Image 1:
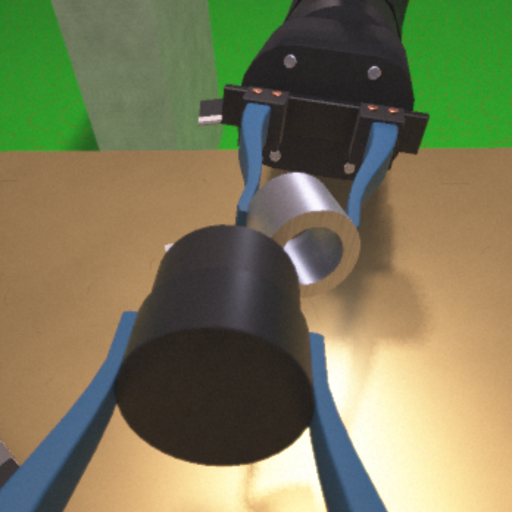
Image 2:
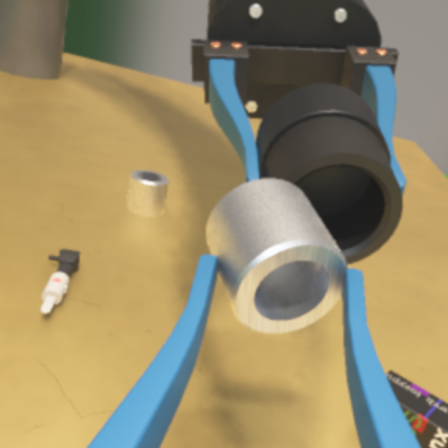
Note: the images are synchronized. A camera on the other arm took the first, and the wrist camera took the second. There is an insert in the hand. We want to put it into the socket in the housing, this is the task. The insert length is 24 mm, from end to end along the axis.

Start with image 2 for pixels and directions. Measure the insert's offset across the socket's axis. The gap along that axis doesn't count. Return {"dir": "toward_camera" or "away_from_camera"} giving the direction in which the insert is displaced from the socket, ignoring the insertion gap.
{"dir": "toward_camera"}
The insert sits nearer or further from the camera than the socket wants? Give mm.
Nearer, 10 mm.
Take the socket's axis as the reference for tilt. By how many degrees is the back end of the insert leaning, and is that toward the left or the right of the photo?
13.5°, toward the right.
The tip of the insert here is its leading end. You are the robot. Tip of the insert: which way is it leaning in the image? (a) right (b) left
b
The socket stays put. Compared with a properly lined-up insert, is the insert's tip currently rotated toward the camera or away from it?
The tip is rotated 4.4° toward the camera.
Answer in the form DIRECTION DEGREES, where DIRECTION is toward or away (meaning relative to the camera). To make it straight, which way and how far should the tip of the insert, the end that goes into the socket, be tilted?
away 4.4
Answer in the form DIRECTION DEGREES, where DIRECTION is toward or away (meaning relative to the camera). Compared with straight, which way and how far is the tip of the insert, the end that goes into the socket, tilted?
toward 4.4
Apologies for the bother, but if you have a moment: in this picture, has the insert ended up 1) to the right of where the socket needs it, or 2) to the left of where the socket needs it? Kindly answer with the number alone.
2
